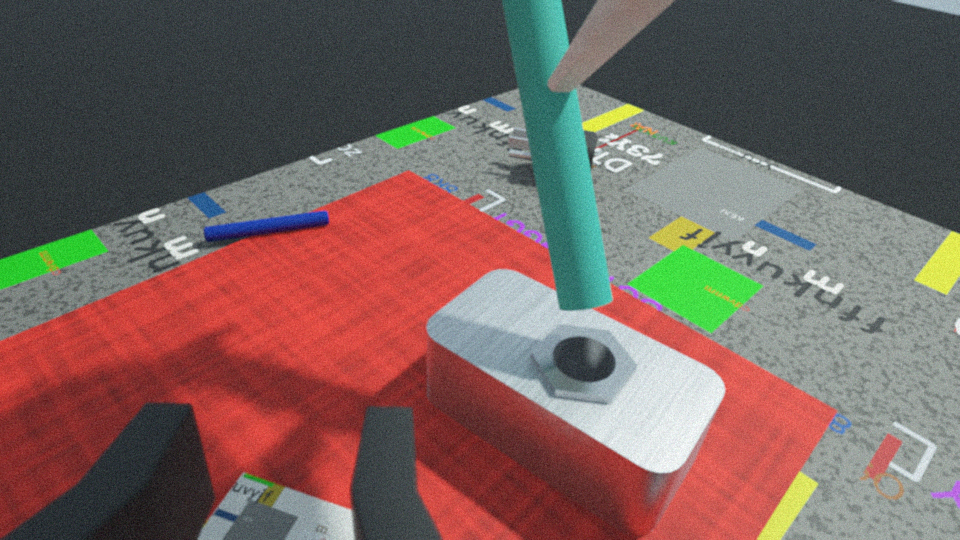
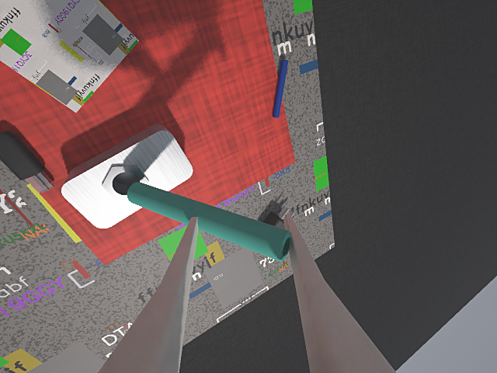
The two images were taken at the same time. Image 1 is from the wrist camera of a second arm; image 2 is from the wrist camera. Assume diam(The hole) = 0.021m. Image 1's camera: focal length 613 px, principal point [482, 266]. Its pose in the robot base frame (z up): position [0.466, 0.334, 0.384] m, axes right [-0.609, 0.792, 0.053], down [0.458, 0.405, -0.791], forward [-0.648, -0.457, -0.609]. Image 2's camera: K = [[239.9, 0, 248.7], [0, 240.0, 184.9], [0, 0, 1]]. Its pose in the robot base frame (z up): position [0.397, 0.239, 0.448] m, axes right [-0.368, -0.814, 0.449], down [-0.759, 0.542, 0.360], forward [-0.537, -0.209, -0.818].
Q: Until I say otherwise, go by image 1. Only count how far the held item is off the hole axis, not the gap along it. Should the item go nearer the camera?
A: Yes

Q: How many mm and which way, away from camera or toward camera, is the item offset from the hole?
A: 6.3 mm away from the camera.

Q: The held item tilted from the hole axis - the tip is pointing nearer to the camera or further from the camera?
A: nearer

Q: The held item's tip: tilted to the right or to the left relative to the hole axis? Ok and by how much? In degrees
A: 21° right

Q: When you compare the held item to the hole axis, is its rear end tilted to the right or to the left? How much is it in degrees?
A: 21° left

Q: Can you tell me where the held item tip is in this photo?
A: [585, 303]

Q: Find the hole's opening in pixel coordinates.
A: [584, 358]

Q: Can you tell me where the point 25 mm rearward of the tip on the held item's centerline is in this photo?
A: [572, 227]

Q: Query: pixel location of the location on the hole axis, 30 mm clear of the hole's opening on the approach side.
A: [599, 288]

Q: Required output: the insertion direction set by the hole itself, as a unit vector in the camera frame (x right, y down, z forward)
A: [-0.05, 0.79, 0.61]

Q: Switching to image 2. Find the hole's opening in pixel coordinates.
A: [126, 184]

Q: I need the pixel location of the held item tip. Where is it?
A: [137, 192]

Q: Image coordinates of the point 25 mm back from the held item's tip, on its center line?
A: [159, 200]

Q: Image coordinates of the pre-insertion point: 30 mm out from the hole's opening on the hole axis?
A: [127, 198]

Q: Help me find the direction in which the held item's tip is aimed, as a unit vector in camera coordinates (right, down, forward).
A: [-0.87, -0.22, 0.45]

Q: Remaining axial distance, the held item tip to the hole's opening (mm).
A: 17.8 mm

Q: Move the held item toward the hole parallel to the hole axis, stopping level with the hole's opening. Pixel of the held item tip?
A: [135, 184]

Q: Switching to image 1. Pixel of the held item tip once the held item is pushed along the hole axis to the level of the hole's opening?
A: [577, 343]
